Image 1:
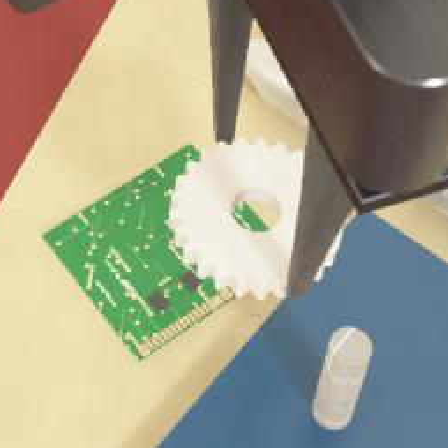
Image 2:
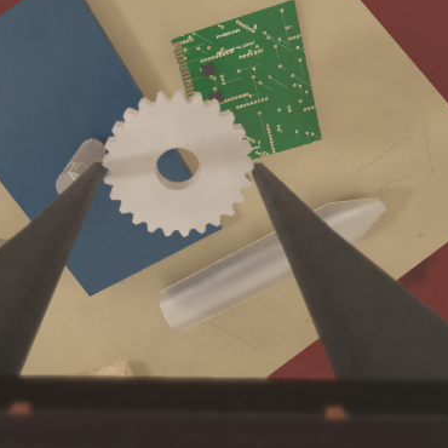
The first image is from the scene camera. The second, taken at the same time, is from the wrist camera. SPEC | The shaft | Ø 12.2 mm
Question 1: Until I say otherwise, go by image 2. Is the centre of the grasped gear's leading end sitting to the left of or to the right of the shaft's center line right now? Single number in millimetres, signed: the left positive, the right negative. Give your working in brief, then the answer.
Leading end at (177, 162), shaft at (71, 186)
Gap along the axis ≈ 10.2 mm
Pushed straight on, it lands at (177, 153)
Its miss has a component of 90.3 px to the right
Scale that way ≈ 2.6 px/mm
Offset = 90.3 / 2.6 = 34.7 mm
So: -34.7
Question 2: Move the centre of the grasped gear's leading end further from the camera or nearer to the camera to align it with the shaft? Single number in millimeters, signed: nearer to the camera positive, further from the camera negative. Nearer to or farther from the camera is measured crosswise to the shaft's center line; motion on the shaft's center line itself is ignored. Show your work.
Image 2: leading end at (177, 162), shaft at (71, 186)
Image 1: leading end at (254, 222), shaft at (351, 346)
Let g be the gap along the axis, d the offset away from image 2's camera, and s the offset to the right in image 2
s ≈ 34.7 mm
In image 2 it looks -26.4 mm out along the axis: 0.43 g + 0.88 d - 0.2 s = -26.4
In image 1 it looks -37.3 mm across the axis (right is positive): 0.94 d - 0.35 s = -37.3
Solving: g = 9.5 mm, d = -26.8 mm
So: -26.8
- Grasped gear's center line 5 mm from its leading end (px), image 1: (255, 214)
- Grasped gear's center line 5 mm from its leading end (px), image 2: (177, 166)
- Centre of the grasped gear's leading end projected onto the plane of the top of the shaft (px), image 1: (252, 238)
